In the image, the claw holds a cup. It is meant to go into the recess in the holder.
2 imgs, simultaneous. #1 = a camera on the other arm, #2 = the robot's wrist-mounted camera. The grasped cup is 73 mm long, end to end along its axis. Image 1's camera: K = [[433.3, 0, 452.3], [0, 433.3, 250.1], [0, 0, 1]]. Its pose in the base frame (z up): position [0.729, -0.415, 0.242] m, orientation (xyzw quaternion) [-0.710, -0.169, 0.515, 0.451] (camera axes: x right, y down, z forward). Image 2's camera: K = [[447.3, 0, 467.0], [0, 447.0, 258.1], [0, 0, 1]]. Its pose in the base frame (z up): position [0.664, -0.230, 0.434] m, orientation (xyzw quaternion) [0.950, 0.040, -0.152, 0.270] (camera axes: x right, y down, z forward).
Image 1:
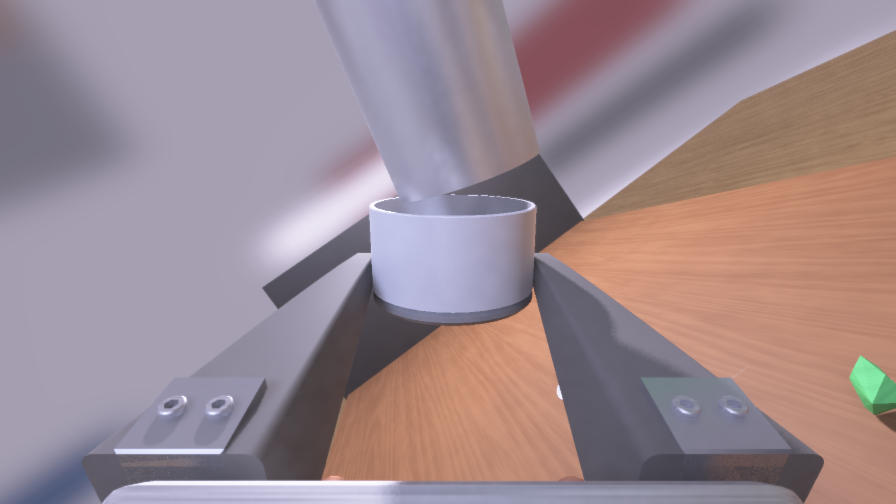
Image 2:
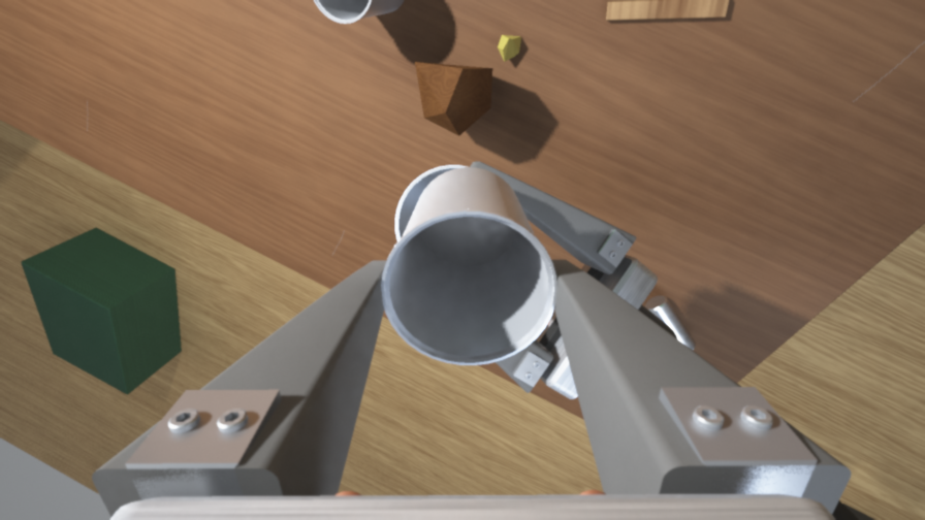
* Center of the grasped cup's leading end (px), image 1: [468, 174]
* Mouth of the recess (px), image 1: [452, 203]
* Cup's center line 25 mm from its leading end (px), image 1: [444, 102]
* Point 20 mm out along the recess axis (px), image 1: [452, 146]
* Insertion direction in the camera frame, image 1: [0.00, 0.97, 0.23]
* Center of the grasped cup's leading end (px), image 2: [468, 219]
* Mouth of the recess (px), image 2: [454, 224]
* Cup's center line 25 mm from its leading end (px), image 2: [468, 239]
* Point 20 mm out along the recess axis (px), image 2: [460, 226]
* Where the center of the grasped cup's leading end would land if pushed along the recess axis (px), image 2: [465, 219]
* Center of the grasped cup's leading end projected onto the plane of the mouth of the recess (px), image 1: [468, 204]

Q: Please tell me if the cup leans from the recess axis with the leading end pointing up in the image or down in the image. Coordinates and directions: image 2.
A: Up

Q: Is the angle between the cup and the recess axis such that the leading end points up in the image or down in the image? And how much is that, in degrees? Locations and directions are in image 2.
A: 18° up

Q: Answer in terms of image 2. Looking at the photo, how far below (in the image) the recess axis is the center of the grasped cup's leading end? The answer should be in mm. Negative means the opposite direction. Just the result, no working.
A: -2.9
